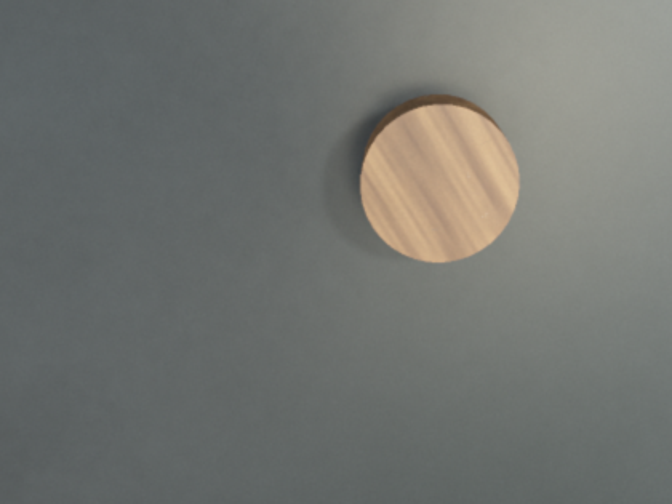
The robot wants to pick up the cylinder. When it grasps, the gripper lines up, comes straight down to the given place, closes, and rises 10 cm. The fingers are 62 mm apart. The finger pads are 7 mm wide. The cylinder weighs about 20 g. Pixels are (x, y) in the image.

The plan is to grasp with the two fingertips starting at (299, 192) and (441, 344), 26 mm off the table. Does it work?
No.
